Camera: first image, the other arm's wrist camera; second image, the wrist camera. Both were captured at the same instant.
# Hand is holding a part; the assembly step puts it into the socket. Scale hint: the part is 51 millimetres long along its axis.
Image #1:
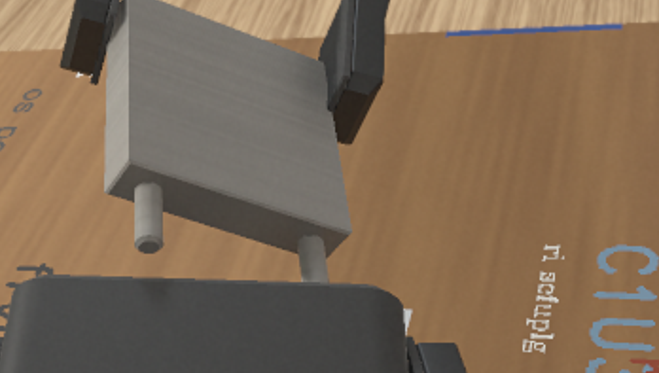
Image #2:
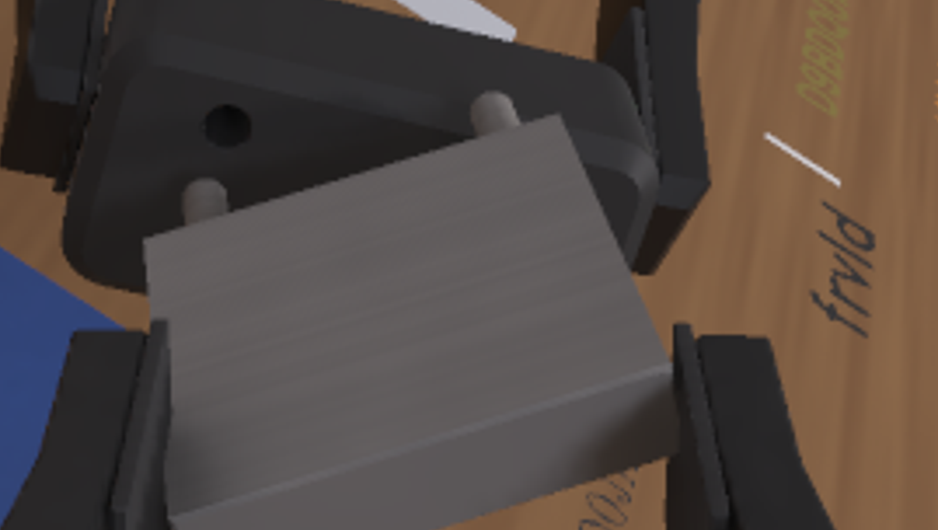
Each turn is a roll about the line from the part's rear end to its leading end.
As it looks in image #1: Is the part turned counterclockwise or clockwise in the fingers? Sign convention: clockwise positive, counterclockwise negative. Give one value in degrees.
14.4

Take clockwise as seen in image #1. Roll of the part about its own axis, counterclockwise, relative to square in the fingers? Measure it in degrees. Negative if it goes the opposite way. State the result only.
-14.4

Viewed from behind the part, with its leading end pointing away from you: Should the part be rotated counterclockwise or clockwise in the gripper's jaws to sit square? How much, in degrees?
Clockwise, 14.4 degrees
